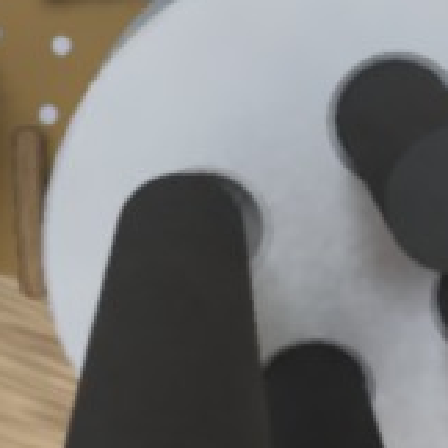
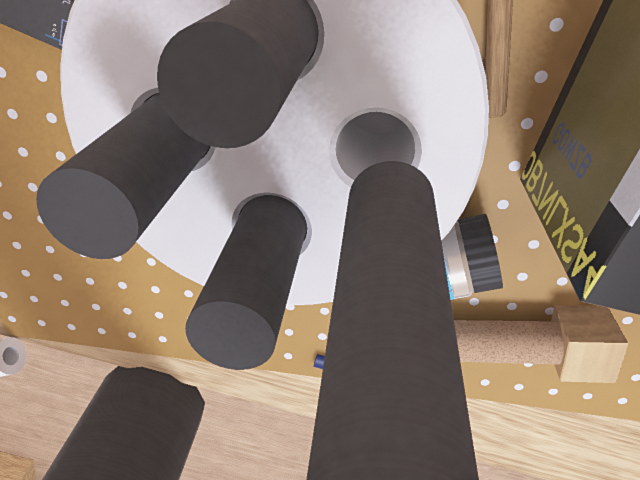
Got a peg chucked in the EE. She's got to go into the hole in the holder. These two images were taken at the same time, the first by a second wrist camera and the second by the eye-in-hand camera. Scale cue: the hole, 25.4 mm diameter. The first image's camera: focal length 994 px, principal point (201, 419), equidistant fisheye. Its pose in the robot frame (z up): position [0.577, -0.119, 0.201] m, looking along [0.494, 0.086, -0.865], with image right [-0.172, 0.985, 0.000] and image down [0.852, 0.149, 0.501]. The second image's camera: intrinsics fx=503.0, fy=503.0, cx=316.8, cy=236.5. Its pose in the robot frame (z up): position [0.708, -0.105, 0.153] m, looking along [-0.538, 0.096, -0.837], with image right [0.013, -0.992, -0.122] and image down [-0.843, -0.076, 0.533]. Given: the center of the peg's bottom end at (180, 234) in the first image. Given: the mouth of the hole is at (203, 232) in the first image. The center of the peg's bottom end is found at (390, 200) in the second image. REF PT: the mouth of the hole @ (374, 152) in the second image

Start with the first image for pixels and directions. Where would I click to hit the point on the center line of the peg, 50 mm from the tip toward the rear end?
(173, 349)

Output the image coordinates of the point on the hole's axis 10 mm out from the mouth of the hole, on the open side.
(204, 248)

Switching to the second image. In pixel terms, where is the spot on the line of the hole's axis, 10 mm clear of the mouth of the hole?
(374, 165)

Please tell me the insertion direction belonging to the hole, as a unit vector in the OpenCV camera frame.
[0.12, -0.53, 0.84]

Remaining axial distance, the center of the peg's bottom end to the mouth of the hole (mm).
20.2 mm

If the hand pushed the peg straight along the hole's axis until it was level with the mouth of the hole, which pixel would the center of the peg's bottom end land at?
(390, 170)

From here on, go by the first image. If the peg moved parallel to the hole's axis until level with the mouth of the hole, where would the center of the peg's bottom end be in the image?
(182, 202)

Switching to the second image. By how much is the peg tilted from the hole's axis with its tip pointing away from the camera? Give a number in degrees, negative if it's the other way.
0

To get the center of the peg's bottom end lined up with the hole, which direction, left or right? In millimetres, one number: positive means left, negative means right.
5.2

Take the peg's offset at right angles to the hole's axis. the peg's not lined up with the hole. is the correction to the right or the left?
to the left

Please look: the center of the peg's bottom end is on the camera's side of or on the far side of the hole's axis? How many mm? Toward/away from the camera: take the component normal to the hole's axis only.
far side, 6.1 mm

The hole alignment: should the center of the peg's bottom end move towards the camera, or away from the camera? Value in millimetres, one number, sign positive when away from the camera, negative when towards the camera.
-6.1

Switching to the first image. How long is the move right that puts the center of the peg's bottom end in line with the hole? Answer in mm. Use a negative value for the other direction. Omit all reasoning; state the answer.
4.6

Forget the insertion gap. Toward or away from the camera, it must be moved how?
Away from the camera

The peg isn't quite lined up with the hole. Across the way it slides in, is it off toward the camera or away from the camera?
toward
